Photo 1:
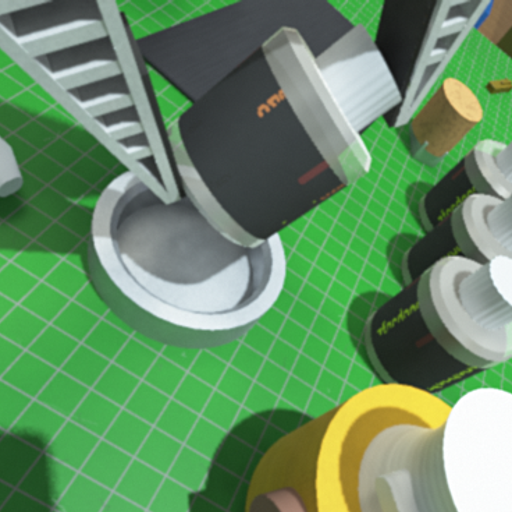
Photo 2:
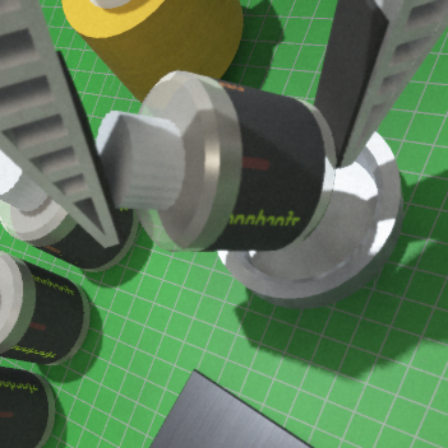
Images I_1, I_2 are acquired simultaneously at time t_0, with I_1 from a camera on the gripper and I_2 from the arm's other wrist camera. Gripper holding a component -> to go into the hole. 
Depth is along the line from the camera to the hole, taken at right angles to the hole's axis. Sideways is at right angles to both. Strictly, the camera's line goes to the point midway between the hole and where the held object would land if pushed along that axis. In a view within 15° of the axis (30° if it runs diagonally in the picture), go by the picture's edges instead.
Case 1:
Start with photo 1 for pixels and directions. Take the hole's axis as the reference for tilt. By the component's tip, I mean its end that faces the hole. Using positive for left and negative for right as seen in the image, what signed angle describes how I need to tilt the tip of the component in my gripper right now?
-25°
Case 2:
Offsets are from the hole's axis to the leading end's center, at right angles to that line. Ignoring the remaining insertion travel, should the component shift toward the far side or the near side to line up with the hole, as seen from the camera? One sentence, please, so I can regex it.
It should shift toward the near side.
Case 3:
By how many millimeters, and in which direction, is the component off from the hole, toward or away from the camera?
1.4 mm away from the camera
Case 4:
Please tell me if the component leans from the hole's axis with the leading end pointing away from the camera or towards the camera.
towards
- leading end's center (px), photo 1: (212, 190)
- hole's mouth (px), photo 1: (197, 241)
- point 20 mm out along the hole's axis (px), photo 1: (219, 196)
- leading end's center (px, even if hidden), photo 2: (286, 179)
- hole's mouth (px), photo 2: (298, 205)
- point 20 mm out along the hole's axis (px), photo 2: (279, 172)
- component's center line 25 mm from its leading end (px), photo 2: (210, 171)
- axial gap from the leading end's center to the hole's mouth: 19.2 mm
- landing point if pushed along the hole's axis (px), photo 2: (304, 210)
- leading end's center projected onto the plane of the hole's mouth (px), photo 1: (191, 234)
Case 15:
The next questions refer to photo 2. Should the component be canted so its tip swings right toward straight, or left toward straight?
Left
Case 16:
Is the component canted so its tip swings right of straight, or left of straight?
Right
